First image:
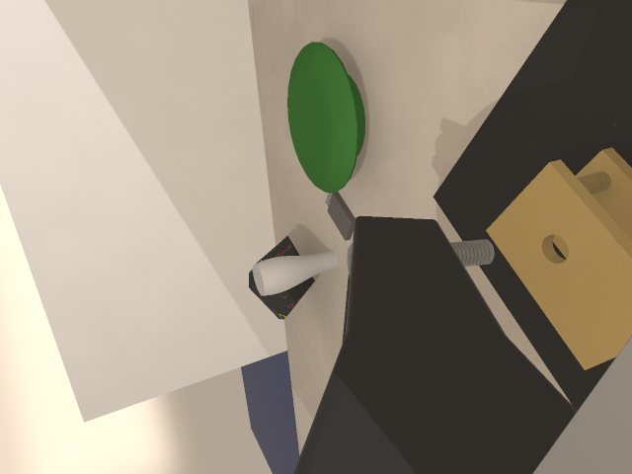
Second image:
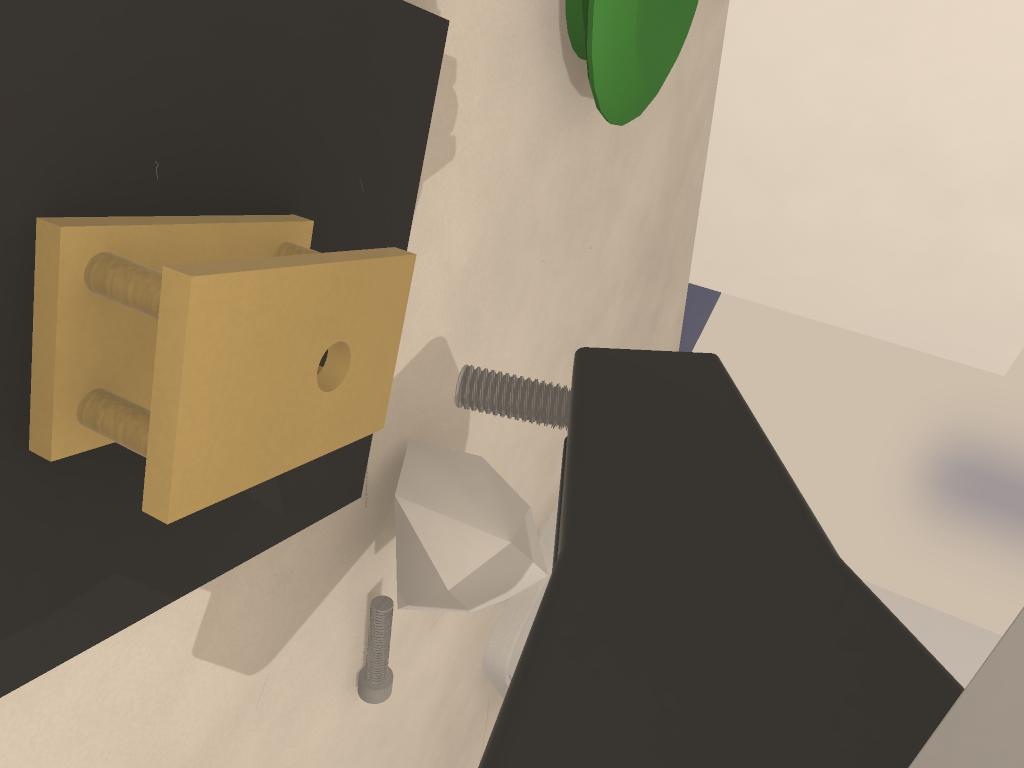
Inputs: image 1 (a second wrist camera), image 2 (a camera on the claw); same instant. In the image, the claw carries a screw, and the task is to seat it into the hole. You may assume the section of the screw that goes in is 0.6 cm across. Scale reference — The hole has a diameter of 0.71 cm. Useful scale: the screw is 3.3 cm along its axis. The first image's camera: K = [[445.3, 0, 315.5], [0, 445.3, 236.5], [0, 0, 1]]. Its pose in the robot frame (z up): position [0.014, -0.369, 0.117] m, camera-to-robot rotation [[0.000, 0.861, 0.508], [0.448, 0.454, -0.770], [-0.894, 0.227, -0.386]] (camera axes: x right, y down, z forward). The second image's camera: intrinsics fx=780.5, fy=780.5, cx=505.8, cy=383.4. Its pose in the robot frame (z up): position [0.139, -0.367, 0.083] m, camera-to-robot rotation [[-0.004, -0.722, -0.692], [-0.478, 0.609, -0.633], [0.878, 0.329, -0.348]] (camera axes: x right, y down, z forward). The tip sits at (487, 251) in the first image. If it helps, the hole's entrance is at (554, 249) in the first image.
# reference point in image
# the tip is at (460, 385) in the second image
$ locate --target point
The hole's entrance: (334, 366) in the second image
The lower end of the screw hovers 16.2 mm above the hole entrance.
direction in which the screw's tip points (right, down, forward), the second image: [-0.97, -0.20, 0.16]
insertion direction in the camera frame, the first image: [0.89, -0.23, 0.39]
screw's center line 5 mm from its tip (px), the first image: (467, 253)

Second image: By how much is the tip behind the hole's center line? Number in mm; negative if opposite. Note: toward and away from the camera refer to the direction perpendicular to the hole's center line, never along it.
4

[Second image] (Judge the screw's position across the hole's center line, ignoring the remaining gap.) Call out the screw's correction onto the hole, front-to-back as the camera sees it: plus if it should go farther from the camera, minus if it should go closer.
-4 mm
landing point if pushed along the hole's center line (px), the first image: (536, 235)
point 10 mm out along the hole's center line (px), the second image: (396, 392)
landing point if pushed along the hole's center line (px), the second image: (359, 346)

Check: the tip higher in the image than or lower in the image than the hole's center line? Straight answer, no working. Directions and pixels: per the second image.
higher

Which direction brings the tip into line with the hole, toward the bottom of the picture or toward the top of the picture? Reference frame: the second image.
down
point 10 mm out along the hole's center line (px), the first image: (524, 259)
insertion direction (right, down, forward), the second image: [-0.88, -0.33, 0.35]

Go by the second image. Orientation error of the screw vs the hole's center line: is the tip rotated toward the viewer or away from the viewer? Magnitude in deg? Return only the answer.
toward, 11°

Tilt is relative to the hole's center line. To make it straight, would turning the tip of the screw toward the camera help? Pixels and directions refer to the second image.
No

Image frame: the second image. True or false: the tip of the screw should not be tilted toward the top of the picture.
False

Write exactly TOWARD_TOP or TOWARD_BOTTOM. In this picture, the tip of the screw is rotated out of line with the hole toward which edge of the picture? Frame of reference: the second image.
TOWARD_BOTTOM
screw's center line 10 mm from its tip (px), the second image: (535, 401)
